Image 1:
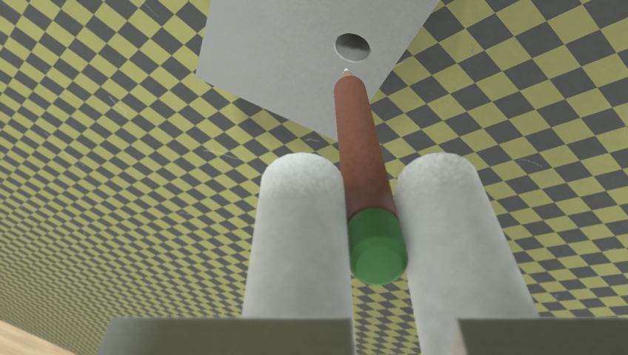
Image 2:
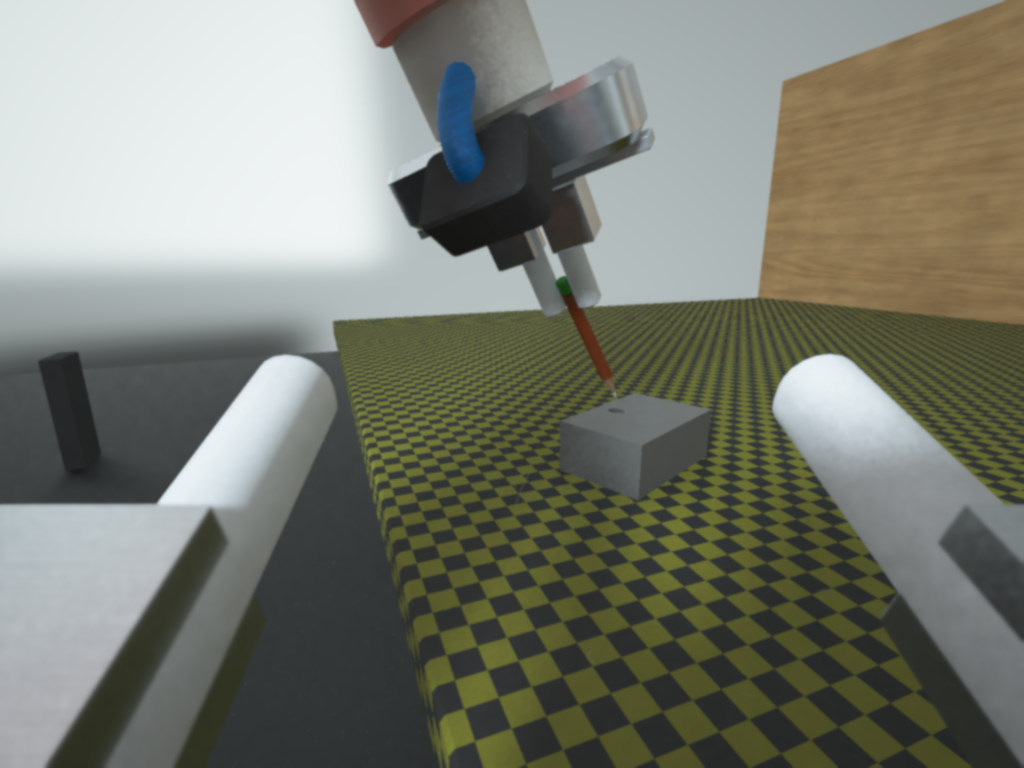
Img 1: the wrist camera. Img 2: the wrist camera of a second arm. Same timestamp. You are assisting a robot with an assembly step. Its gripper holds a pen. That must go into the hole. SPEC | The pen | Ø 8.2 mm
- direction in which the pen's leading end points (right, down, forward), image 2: [0.44, 0.73, 0.52]
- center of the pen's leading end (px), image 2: (616, 397)
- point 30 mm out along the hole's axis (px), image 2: (618, 366)
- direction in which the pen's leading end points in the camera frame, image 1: [0.00, -0.46, 0.89]
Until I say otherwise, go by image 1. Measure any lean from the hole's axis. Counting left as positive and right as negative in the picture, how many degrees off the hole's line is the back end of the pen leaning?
-8.1°
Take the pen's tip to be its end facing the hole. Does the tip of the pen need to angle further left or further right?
Further right
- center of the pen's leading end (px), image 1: (346, 69)
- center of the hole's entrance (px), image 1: (352, 48)
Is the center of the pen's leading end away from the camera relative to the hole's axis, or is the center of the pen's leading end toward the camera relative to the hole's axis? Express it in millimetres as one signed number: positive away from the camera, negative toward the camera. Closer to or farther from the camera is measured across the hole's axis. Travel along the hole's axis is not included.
-0.5
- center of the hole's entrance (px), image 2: (616, 410)
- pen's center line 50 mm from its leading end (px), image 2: (589, 339)
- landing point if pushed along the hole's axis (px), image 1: (354, 47)
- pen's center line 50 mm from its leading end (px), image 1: (357, 138)
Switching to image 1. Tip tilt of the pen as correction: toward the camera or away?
As correction, the tip should be tilted 32.1° toward the camera.
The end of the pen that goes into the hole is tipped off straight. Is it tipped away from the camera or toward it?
away
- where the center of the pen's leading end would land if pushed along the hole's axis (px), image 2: (615, 410)
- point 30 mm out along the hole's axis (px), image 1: (324, 123)
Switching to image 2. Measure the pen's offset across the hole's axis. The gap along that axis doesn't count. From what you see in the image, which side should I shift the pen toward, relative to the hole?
The right
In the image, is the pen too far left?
Yes
